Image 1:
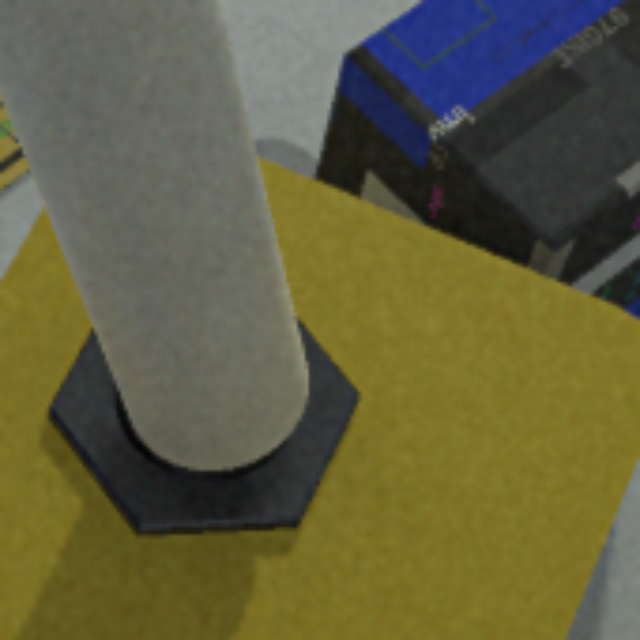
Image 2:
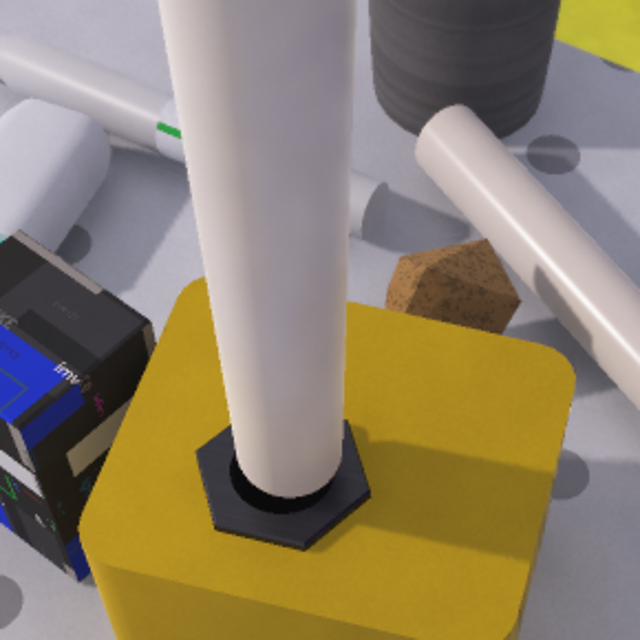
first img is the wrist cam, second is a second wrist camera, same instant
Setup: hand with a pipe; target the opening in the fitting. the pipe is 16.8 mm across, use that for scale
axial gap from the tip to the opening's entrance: 4.9 mm
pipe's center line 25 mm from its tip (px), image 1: (169, 239)
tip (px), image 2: (289, 447)
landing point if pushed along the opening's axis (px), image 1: (212, 413)
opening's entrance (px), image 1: (205, 399)
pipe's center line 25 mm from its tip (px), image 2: (284, 378)
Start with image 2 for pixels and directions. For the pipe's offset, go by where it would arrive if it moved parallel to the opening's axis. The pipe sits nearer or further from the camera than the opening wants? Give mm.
Further, 0.7 mm.
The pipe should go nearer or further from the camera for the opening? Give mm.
Nearer, 0.7 mm.
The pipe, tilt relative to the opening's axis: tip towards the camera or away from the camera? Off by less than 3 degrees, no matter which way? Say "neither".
away
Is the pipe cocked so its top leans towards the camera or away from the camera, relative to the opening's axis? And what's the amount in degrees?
14 degrees towards
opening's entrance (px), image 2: (282, 469)
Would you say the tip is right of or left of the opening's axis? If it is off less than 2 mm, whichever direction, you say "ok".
ok
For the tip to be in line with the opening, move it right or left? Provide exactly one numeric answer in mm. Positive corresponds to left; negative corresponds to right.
1.4
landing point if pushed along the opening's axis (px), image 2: (291, 465)
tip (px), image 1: (217, 387)
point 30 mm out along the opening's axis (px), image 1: (238, 223)
